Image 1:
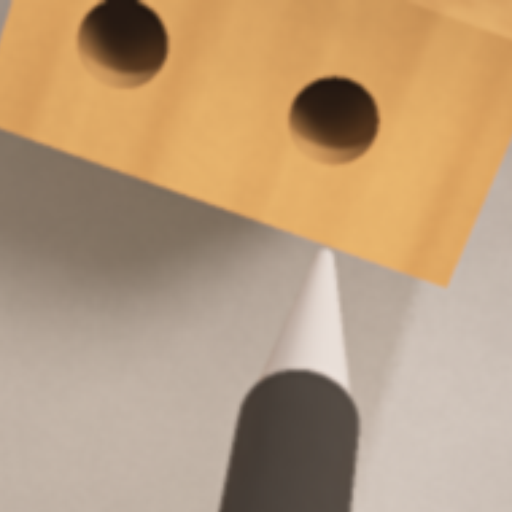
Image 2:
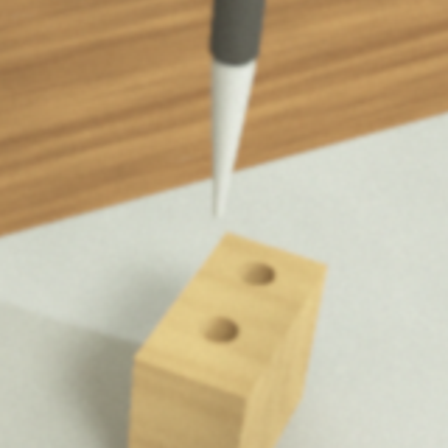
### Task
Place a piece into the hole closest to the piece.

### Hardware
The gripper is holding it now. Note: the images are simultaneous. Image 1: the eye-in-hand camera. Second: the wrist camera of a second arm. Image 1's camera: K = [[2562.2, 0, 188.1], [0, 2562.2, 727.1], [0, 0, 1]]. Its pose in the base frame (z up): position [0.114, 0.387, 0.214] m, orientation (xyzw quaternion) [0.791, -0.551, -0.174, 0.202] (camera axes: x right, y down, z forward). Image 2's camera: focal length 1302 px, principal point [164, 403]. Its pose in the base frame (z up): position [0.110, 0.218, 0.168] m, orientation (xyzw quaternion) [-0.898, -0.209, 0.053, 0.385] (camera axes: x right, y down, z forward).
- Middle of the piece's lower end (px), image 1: [324, 257]
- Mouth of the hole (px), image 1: [333, 121]
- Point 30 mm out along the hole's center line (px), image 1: [332, 269]
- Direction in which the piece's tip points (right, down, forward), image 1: [0.10, -0.52, 0.85]
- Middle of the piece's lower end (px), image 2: [217, 215]
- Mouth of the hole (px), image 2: [219, 329]
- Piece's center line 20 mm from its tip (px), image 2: [229, 93]
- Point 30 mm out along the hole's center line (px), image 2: [238, 172]
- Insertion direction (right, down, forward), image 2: [-0.07, 0.71, 0.70]
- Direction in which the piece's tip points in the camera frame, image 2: [-0.06, 0.75, 0.66]
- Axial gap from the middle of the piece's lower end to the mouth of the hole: 22 mm
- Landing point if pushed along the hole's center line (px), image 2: [204, 325]
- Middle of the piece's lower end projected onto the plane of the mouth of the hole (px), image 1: [326, 152]
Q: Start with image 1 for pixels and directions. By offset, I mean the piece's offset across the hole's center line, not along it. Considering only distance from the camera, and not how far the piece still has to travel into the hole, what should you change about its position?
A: Move it closer to the camera
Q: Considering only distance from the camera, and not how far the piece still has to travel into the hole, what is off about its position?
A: It is too far from the camera
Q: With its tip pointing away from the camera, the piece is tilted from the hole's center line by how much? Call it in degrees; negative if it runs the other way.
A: -1
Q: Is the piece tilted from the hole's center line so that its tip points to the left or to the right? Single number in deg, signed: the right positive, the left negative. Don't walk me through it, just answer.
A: 3
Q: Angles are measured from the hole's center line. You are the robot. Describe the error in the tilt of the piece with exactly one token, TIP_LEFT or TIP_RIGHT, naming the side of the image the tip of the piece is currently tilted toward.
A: TIP_RIGHT
